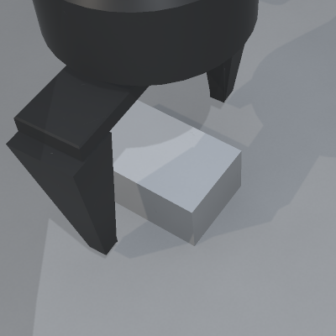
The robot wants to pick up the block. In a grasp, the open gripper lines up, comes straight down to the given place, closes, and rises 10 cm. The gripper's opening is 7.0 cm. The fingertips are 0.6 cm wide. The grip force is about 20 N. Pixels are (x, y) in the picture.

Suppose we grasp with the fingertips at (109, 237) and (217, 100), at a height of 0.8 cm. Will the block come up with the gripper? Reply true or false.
true
